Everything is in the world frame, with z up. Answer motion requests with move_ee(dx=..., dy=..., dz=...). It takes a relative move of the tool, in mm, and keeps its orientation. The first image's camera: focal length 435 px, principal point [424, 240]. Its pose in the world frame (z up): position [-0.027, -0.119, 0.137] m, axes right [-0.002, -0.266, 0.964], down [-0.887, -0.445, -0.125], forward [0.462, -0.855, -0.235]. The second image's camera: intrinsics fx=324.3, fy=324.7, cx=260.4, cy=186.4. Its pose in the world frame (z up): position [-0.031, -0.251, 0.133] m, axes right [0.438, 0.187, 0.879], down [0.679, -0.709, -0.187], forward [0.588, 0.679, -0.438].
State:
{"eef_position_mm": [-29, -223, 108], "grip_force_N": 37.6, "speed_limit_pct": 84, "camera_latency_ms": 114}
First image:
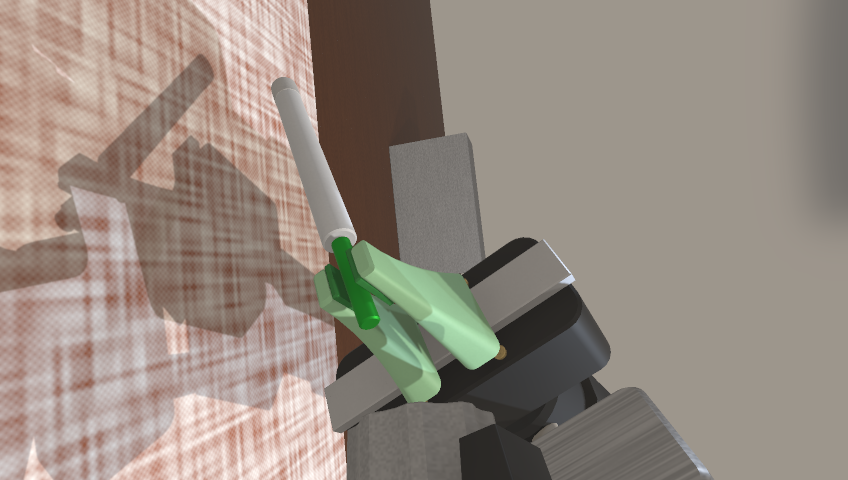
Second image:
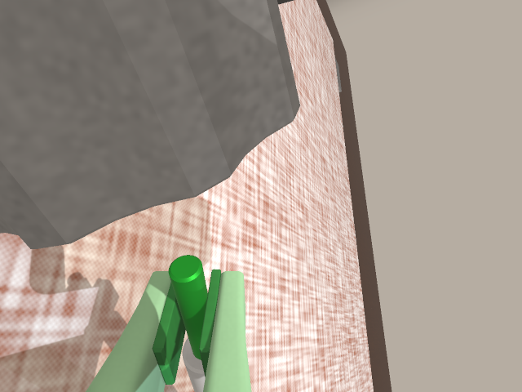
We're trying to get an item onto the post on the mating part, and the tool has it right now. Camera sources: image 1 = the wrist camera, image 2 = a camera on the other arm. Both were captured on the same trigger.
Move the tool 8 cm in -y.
move_ee(dx=0, dy=-80, dz=0)
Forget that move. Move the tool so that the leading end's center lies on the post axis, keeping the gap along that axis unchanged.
move_ee(dx=0, dy=4, dz=-2)
